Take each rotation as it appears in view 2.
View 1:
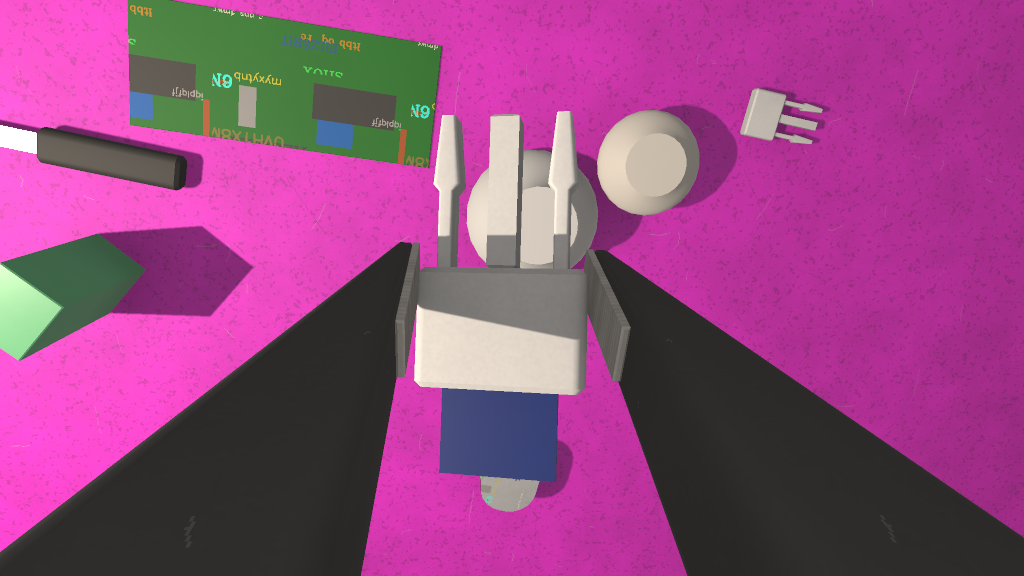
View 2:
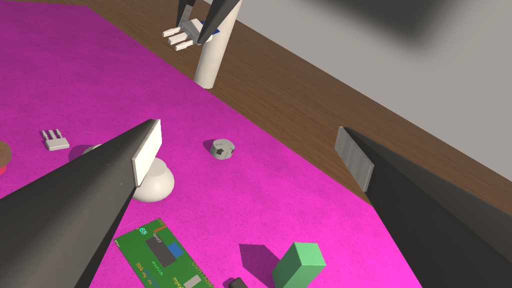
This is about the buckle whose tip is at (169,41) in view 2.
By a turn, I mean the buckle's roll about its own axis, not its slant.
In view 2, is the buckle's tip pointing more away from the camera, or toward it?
Toward
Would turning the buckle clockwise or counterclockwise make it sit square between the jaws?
Counterclockwise
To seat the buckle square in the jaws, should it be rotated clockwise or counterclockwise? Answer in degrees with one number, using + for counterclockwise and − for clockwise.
15.4
